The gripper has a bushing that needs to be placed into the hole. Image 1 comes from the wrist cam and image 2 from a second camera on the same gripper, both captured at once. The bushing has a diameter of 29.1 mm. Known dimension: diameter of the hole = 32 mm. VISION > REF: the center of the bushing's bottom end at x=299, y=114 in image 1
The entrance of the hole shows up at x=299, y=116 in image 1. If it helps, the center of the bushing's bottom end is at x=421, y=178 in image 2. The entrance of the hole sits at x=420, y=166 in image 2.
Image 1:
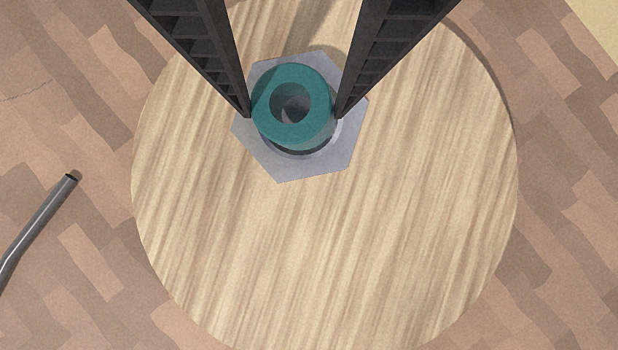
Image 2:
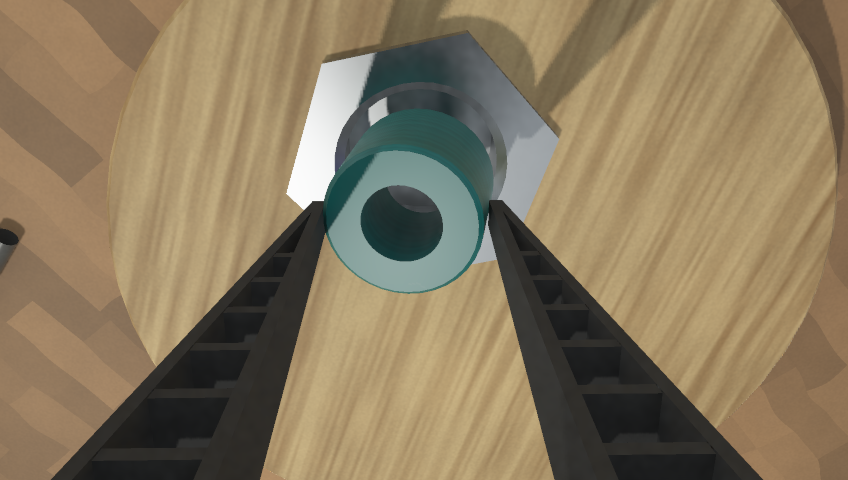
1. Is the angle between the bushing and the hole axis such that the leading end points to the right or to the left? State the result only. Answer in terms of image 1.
Right

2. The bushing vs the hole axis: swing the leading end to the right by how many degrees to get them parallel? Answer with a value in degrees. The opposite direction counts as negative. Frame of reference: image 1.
-10

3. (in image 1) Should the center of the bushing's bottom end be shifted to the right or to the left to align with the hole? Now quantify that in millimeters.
0 mm

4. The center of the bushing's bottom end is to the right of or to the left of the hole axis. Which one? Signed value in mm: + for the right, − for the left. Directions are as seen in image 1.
0

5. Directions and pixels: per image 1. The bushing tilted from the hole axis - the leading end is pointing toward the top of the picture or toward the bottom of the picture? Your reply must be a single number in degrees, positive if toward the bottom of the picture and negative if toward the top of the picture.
+1
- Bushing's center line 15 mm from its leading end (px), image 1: x=293, y=106
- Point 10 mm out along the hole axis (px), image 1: x=299, y=112
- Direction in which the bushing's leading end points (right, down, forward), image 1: [0.14, 0.04, 0.99]
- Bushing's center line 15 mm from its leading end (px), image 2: x=408, y=208
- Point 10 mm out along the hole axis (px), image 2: x=421, y=185
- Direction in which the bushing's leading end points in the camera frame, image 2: [0.16, -0.43, 0.89]
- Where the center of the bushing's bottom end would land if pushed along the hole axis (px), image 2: x=421, y=167
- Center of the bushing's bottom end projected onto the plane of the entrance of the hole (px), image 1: x=299, y=116

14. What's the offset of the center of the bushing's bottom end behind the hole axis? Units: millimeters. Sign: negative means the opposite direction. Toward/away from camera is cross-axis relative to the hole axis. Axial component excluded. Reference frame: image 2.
0
